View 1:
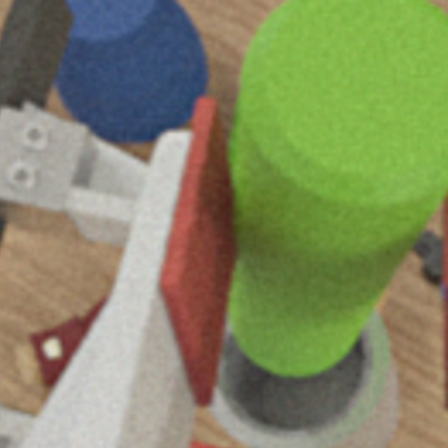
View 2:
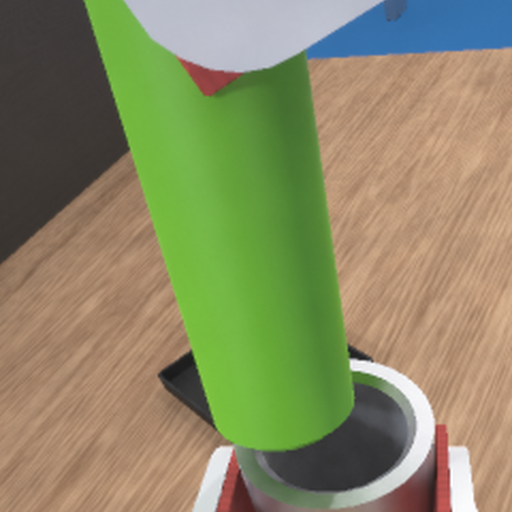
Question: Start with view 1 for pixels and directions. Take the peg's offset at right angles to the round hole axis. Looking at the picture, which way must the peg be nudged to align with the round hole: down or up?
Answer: Down
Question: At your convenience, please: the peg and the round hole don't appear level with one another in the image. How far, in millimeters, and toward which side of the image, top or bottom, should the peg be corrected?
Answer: Toward the bottom, 7.1 mm
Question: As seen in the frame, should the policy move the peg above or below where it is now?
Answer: Below
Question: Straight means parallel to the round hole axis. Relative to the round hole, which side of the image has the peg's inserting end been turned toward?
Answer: Left
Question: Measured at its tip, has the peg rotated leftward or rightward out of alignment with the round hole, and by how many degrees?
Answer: Leftward, 11°
